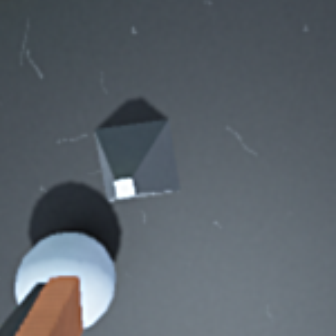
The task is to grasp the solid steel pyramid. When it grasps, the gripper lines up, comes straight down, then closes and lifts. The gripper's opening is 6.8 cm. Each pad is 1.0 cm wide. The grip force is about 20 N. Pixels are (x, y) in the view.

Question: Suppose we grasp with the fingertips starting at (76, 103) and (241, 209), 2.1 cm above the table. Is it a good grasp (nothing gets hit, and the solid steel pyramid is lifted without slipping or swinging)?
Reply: No
